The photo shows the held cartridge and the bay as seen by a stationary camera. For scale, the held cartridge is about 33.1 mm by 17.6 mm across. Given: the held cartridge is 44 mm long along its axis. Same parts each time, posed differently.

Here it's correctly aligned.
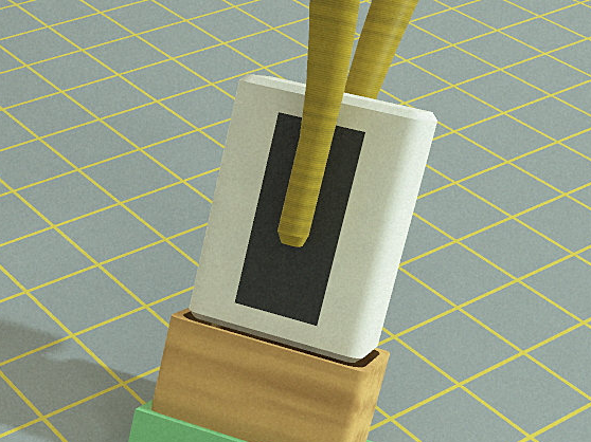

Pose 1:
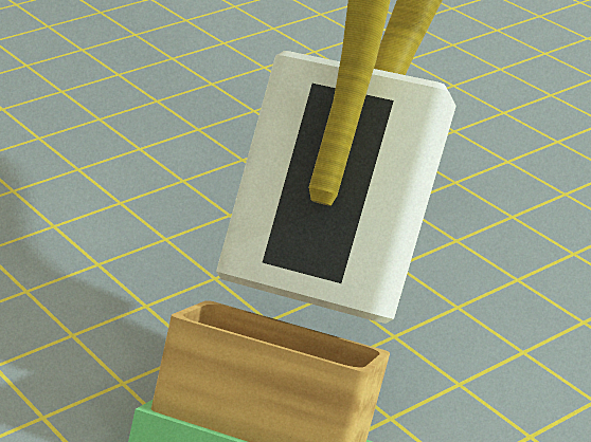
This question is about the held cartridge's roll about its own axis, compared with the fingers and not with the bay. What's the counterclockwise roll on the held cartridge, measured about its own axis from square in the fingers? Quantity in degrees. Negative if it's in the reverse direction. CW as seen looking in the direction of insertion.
0

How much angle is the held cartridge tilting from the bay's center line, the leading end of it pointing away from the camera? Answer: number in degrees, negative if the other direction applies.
-10

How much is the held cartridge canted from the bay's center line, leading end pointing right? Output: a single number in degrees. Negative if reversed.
-2
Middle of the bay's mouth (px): [282, 334]
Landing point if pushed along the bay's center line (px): [298, 324]

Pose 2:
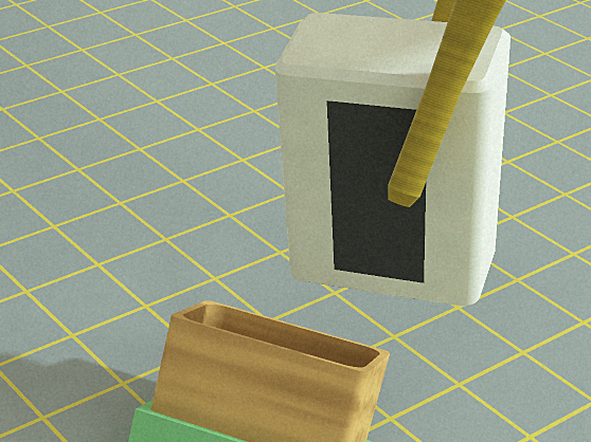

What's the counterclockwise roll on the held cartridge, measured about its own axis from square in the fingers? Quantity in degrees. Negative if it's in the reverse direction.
-16

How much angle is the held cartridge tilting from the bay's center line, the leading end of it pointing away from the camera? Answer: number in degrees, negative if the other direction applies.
33

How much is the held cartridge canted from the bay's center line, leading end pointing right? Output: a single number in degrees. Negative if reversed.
12
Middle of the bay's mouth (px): [282, 334]
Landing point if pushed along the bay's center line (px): [367, 358]

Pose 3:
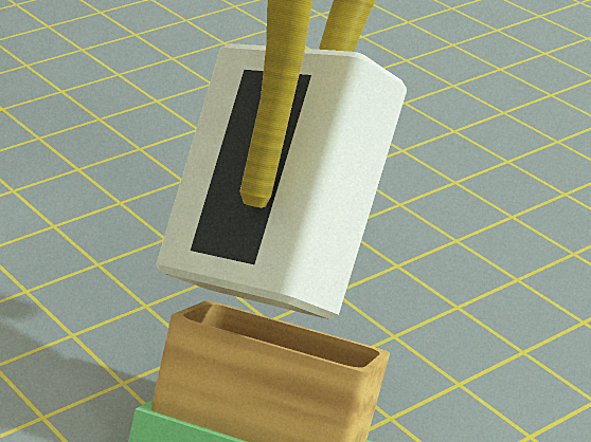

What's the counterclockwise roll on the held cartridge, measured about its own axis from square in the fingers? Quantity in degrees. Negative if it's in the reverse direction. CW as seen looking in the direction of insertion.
-25

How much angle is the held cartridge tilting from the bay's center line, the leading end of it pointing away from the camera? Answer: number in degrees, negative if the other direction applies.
-14

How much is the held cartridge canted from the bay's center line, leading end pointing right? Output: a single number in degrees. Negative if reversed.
-3
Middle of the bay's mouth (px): [282, 334]
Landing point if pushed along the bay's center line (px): [236, 324]

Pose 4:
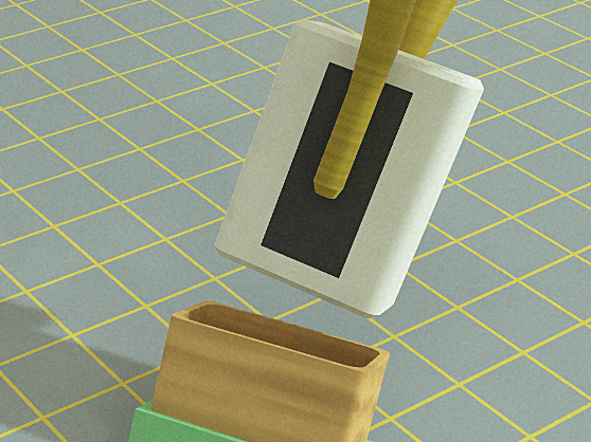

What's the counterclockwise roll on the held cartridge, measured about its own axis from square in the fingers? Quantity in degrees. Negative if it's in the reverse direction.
0

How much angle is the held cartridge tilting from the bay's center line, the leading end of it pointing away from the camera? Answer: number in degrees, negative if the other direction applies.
3

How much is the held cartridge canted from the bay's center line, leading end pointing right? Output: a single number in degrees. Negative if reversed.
-7
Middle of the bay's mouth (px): [282, 334]
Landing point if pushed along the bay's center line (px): [290, 328]
